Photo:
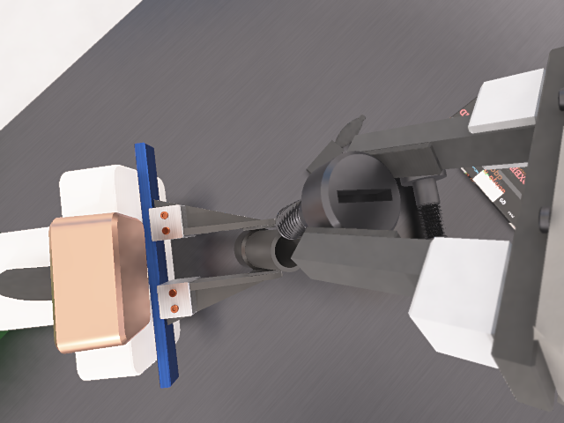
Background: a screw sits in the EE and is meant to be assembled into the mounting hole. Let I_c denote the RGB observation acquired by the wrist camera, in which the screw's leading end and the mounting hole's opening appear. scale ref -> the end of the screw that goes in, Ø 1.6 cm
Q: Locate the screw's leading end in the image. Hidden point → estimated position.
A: (290,223)
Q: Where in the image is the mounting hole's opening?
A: (290,250)
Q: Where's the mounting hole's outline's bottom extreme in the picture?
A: (290,267)
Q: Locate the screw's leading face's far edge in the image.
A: (304,222)
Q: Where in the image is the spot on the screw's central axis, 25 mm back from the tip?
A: (317,213)
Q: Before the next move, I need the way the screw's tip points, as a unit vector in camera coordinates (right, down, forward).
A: [-0.39, 0.18, 0.90]
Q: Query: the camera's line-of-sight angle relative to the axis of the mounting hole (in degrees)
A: 30
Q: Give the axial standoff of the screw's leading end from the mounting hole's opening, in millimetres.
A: 5.8
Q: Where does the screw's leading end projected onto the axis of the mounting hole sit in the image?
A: (296,250)
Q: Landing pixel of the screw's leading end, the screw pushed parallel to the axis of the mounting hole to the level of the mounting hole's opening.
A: (284,223)
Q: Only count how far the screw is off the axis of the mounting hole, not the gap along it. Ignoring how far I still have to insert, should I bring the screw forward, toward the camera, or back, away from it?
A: I should bring it back.
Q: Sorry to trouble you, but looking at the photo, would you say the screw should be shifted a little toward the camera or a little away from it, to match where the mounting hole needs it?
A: away
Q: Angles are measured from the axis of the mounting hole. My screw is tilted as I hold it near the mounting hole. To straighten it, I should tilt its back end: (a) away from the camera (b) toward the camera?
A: a
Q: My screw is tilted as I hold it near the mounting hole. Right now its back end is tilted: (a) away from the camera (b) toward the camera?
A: b
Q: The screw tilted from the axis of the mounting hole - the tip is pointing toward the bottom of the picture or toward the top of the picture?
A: down
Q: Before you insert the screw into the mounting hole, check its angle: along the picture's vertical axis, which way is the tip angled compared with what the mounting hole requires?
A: Down
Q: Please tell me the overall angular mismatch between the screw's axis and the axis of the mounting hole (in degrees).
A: 8
